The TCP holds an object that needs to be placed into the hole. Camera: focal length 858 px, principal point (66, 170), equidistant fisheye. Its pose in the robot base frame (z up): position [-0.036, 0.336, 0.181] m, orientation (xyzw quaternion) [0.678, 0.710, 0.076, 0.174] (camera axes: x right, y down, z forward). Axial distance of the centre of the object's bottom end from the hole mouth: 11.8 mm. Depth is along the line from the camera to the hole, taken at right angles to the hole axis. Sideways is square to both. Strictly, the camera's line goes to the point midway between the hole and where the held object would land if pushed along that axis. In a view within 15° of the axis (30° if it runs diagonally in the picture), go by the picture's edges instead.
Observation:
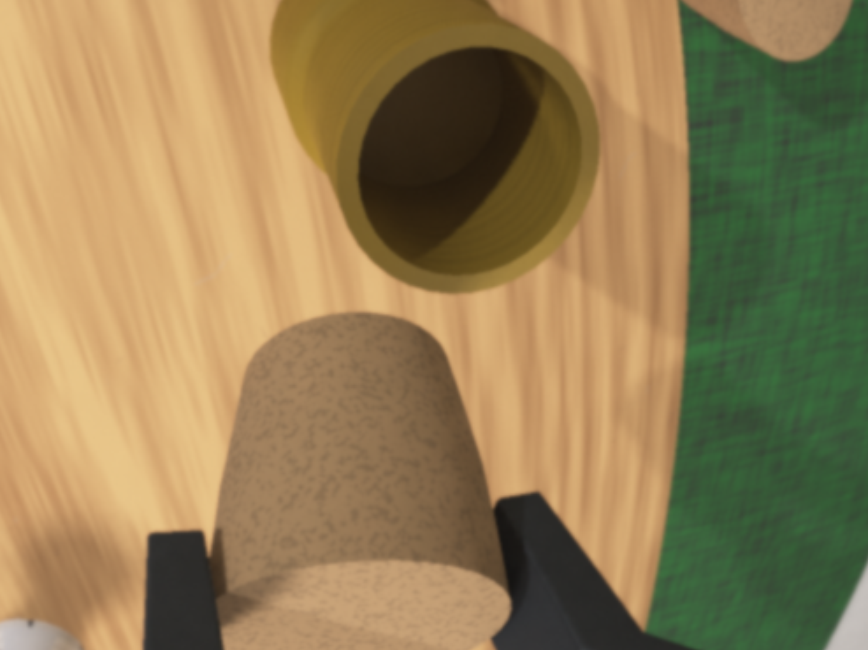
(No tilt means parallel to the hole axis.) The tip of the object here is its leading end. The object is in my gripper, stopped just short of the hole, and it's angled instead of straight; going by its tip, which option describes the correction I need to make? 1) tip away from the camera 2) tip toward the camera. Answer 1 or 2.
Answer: 1
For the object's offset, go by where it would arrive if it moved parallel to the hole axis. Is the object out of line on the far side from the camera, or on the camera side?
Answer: On the far side from the camera, 13.6 mm.
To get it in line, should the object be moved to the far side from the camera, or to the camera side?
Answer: To the camera side, 13.6 mm.
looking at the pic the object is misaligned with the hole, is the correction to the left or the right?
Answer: to the right
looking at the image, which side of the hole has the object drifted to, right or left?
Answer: left
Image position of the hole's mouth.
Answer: (474, 166)
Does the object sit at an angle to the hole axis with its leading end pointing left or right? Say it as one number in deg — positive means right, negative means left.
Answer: 11
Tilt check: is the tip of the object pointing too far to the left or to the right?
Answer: right
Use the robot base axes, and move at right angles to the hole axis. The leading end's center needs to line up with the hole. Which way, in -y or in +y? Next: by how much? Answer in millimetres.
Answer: 15.2 mm +y
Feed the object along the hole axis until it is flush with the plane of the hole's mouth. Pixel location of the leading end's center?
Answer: (335, 336)
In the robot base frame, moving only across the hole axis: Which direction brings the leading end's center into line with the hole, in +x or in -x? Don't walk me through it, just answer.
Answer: -x
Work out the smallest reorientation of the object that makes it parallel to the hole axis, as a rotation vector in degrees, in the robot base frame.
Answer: [-2, -17, 0]
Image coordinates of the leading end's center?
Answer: (346, 383)
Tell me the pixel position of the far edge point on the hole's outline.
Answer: (513, 261)
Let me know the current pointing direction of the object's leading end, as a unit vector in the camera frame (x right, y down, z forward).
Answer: [0.17, -0.61, 0.78]
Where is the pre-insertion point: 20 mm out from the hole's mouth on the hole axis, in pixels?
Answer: (525, 228)
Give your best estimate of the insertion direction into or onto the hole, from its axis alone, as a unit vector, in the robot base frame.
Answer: [0.00, 0.00, -1.00]
